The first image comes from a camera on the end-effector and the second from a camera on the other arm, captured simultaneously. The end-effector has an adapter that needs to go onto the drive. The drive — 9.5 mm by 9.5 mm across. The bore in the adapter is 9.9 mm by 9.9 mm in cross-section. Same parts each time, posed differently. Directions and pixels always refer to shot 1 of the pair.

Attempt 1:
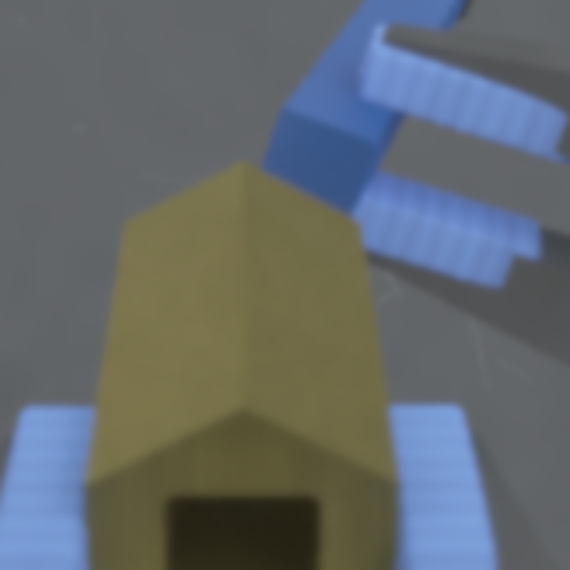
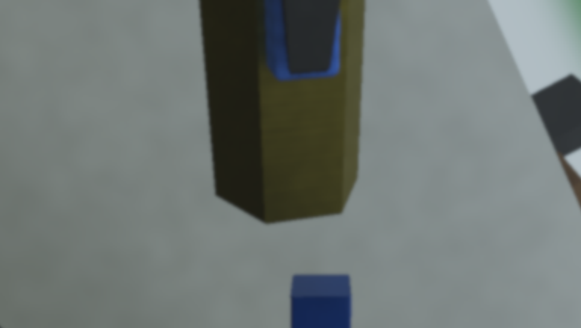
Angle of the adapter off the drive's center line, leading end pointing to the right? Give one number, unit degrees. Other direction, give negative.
-15
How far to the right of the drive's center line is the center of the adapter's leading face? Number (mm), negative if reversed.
-2.5
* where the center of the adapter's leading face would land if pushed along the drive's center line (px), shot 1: (287, 210)

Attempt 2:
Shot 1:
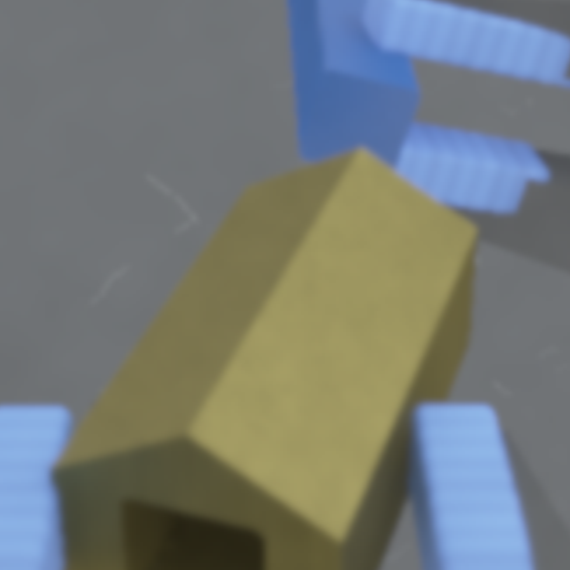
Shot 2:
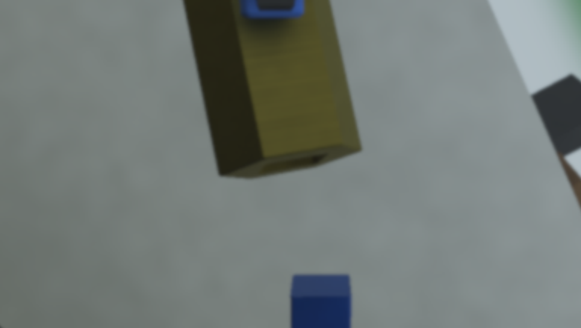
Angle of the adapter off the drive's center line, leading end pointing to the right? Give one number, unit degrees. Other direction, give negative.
22
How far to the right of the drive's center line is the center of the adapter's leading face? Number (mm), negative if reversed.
-1.9
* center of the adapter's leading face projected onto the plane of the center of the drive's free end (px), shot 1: (345, 163)
